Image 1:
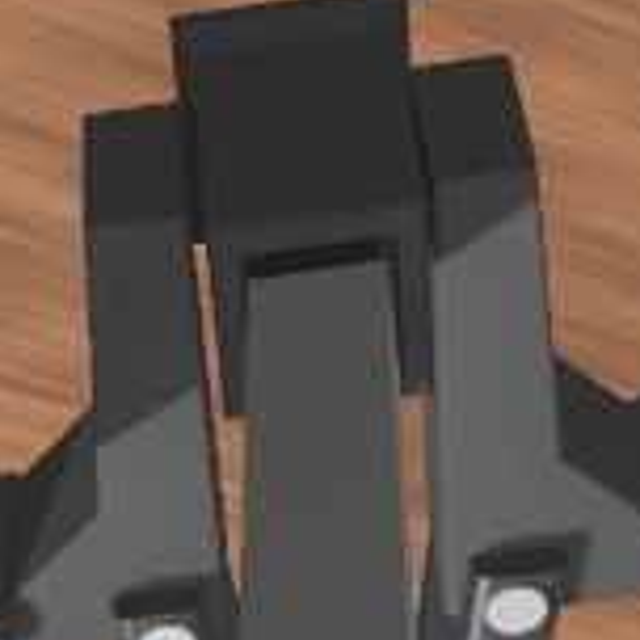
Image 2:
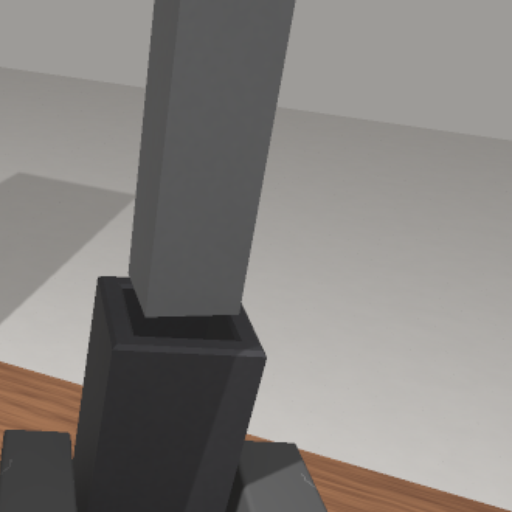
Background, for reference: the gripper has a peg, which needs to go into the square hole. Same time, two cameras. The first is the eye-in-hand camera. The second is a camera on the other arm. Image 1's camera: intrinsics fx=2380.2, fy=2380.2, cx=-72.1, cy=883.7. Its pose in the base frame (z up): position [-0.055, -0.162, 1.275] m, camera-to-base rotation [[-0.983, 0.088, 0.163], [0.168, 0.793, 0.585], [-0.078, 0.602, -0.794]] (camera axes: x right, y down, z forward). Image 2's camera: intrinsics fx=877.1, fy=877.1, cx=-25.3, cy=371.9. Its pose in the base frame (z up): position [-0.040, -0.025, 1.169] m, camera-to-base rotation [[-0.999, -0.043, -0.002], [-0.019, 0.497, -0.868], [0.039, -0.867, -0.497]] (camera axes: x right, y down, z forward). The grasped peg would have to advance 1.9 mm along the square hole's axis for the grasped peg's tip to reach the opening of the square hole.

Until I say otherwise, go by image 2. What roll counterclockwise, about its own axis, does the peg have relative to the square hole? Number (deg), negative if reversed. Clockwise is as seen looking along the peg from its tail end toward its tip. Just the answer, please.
3
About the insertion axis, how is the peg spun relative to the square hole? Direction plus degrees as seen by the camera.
CCW 3°
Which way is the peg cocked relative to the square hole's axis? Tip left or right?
Right
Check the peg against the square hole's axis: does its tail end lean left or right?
Left
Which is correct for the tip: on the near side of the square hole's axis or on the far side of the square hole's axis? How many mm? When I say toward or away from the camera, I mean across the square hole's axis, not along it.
0.0 mm
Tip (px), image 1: [325, 330]
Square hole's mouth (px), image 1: [322, 316]
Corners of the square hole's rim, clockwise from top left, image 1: [243, 259], [392, 239], [399, 371], [255, 389]
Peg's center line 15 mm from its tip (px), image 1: [327, 459]
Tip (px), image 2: [181, 293]
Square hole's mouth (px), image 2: [177, 310]
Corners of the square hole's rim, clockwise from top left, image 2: [122, 285], [216, 289], [237, 339], [134, 334]
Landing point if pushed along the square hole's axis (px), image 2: [177, 310]
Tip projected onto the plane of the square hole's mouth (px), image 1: [323, 316]
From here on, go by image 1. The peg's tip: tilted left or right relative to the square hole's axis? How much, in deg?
Right, 3°
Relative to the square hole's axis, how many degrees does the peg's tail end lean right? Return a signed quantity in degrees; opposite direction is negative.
-3
